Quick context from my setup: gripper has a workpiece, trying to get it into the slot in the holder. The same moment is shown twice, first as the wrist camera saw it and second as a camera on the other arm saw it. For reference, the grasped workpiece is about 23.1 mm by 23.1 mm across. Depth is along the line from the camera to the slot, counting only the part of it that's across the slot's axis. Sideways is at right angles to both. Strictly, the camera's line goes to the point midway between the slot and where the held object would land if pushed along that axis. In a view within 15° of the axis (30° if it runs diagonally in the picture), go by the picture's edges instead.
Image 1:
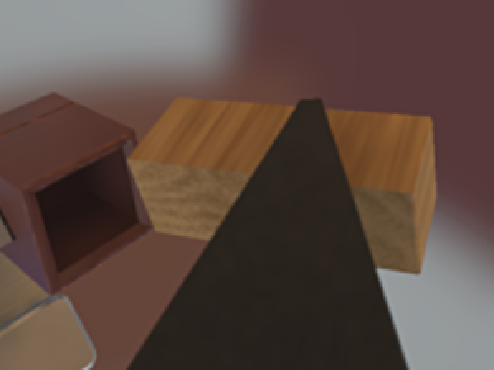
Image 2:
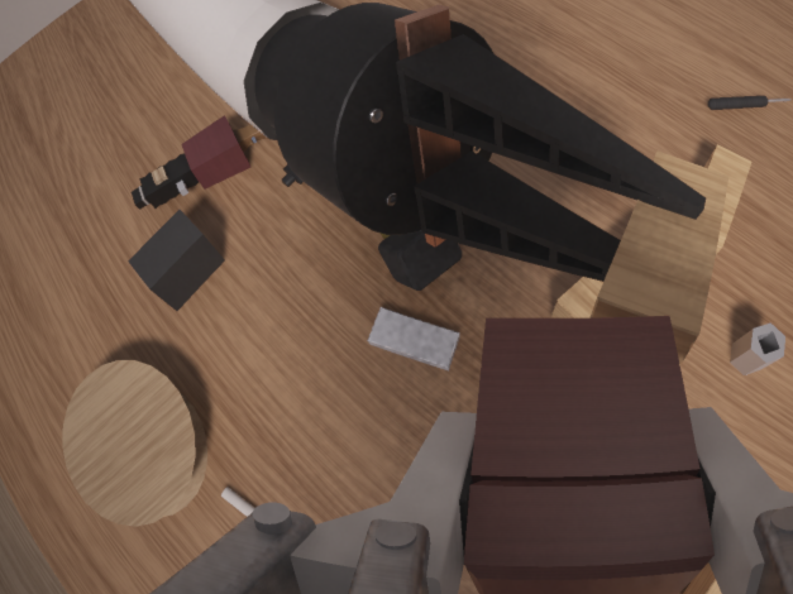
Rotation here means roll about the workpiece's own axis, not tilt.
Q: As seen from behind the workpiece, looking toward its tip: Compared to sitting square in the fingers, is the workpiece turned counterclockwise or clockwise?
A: counterclockwise
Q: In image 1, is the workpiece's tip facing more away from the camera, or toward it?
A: away
